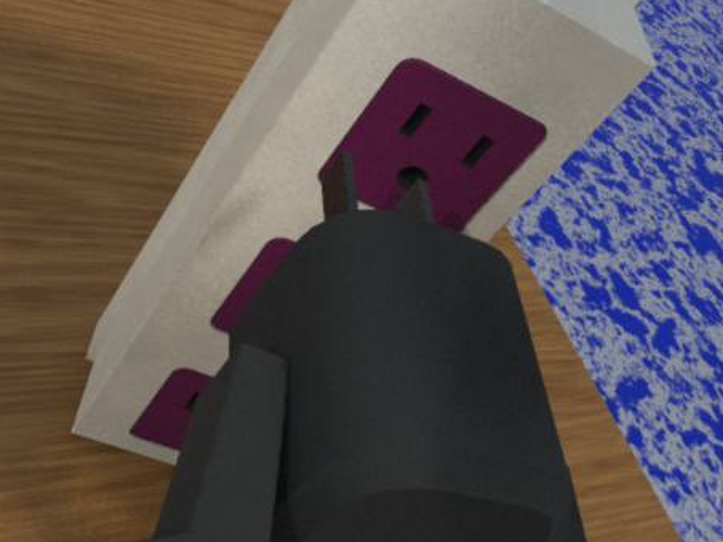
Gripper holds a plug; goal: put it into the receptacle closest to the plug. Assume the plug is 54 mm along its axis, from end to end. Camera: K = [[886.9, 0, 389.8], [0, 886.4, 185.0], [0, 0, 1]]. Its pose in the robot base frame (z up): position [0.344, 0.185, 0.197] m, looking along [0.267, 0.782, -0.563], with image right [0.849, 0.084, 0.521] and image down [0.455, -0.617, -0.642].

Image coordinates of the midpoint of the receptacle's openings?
[429, 156]
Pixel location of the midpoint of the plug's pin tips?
[356, 200]
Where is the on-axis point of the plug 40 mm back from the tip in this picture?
[385, 444]
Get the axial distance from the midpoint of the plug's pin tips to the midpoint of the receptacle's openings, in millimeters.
21 mm
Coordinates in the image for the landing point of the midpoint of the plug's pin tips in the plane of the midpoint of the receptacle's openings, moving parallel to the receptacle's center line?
[360, 115]
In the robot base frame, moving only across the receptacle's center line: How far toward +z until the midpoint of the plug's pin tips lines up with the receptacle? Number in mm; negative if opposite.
-1
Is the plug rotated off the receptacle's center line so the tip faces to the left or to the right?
left
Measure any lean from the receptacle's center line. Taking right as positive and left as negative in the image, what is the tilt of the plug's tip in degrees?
-7°
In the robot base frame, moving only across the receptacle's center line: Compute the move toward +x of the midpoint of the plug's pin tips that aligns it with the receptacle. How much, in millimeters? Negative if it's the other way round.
15
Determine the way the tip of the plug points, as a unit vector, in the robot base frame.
[-0.23, 0.97, -0.01]
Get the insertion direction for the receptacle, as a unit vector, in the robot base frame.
[-0.09, 1.00, 0.00]
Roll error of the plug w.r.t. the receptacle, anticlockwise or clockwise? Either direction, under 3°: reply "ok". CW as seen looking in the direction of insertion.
ok
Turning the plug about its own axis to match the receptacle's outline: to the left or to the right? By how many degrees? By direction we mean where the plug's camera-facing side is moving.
0°
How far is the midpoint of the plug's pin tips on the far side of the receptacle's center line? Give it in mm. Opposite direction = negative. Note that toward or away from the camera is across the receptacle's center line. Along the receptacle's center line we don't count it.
-9
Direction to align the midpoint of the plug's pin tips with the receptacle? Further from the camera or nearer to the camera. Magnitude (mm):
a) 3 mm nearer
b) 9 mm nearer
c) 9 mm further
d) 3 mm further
c
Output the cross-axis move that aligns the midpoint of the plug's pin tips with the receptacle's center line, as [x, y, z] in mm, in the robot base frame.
[14.5, 1.3, -1.3]
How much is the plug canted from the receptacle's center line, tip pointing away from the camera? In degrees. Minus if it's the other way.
-4
